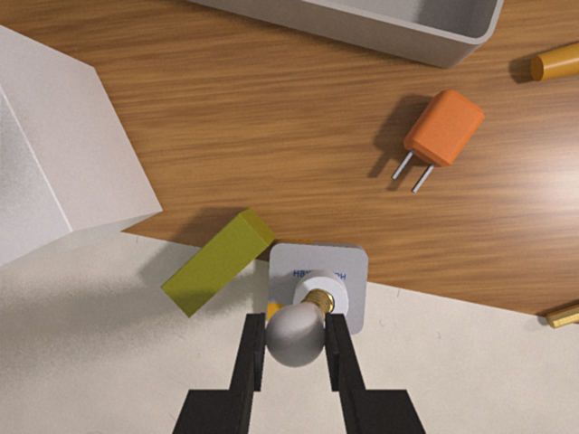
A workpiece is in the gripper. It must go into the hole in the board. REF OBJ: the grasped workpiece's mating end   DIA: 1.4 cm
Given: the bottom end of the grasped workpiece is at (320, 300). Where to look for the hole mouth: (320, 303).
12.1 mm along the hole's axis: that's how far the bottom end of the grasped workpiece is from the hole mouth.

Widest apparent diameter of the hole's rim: 28 px
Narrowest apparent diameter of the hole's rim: 27 px
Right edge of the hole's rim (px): (334, 304)
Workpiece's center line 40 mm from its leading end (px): (284, 350)
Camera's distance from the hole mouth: 21.7 cm
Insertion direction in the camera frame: [0.09, -0.10, 0.99]
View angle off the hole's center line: 18°
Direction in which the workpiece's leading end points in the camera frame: [0.42, -0.32, 0.85]
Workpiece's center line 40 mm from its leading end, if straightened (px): (318, 332)
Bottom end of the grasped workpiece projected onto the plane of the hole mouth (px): (320, 293)
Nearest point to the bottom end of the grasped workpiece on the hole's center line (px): (320, 311)

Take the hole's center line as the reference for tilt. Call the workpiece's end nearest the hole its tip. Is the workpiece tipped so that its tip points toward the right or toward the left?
Its tip points toward the right.

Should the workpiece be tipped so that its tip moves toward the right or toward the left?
Its tip should move toward the left.

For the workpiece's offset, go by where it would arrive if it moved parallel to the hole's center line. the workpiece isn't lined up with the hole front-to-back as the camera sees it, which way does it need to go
back, away from the camera

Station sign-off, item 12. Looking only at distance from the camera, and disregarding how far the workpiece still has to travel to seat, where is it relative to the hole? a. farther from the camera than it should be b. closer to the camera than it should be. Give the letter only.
b

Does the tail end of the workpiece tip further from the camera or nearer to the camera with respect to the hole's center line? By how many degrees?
Further, 15°
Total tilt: 24°
